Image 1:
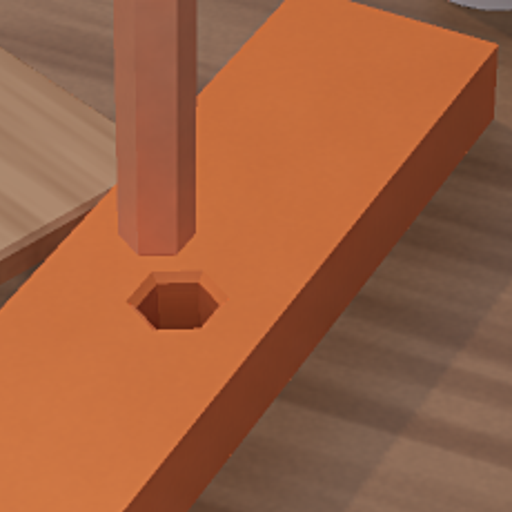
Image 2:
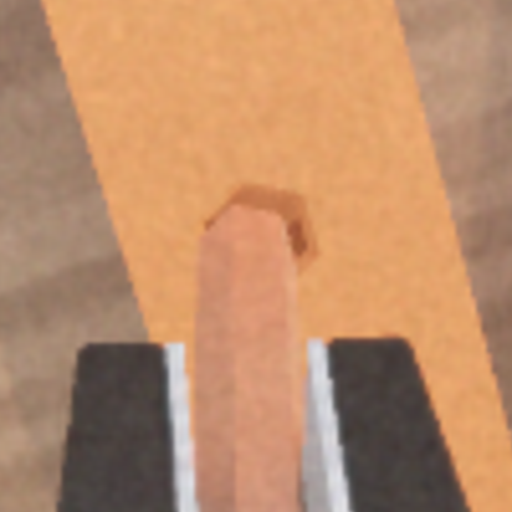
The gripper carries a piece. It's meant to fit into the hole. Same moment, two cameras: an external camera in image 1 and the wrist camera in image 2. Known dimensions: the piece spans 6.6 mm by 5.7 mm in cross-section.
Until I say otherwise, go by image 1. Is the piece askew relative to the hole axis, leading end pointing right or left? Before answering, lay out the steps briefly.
Leading end at (156, 237)
20 mm back along its center line: (155, 40)
If it were straight, that would be at (146, 42)
The difference has a component of 9.4 px right
At about 12.5 px/mm, that's 9.4 / 12.5 = 0.8 mm
Its rear end leans asin(0.8 / 20) = 2° that way, so its leading end points left
=> Left
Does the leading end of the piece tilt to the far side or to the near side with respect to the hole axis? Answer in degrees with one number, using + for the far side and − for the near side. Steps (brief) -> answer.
Leading end at (156, 237)
20 mm back along its center line: (155, 40)
If it were straight, that would be at (146, 42)
The difference has a component of 1.4 px to the far side
At about 7.23 px/mm, that's 1.4 / 7.23 = 0.2 mm
Its rear end leans asin(0.2 / 20) = 1° that way, so its leading end points to the near side
=> -1
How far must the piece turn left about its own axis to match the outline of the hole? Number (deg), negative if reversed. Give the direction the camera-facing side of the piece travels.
+1
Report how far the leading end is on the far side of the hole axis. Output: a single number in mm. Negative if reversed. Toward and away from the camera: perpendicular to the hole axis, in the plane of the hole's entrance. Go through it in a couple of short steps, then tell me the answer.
Image 1: leading end at (156, 237), hole at (177, 299)
Image 2: leading end at (245, 246), hole at (256, 240)
Let g be the gap along the axis, d the offset away from image 1's camera, and s the offset to the right in image 1
s ≈ -1.5 mm
In image 1 it looks 5.4 mm out along the axis: 0.76 g + 0.65 d = 5.4
In image 2 it looks -0.7 mm across the axis (right is positive): 0.67 d - 0.74 s = -0.7
Solving: g = 9.4 mm, d = -2.7 mm
=> -2.7
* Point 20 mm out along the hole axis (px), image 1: (168, 116)
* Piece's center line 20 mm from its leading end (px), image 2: (249, 374)
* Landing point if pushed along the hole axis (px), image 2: (241, 199)
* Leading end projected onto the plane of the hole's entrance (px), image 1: (161, 321)
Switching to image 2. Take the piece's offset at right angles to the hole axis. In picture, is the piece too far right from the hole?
No
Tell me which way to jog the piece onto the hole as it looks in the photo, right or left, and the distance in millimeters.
Right, 0.7 millimeters
